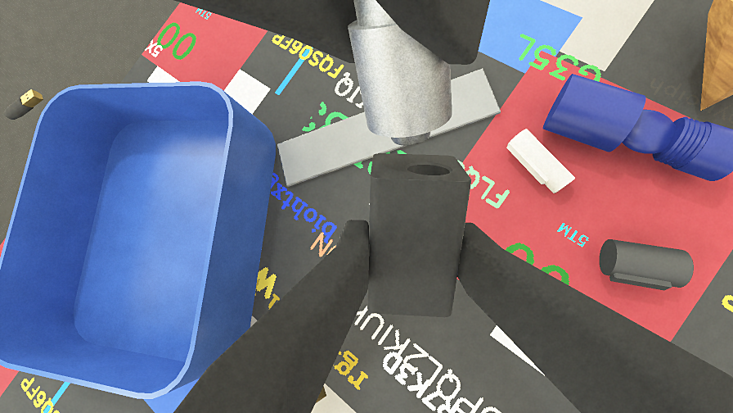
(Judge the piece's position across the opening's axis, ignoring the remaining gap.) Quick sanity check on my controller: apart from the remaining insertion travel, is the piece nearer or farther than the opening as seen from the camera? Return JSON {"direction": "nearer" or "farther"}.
{"direction": "farther"}
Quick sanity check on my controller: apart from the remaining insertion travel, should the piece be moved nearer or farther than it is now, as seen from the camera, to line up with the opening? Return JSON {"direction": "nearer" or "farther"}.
{"direction": "nearer"}
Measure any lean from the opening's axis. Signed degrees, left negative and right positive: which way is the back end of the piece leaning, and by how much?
-9°
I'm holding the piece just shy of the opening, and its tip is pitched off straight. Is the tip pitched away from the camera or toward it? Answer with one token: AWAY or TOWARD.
AWAY
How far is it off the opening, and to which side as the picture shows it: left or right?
7 mm to the left
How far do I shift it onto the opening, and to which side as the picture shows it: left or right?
7 mm to the right
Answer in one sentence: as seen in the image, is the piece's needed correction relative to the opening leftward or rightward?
Its needed correction is rightward.
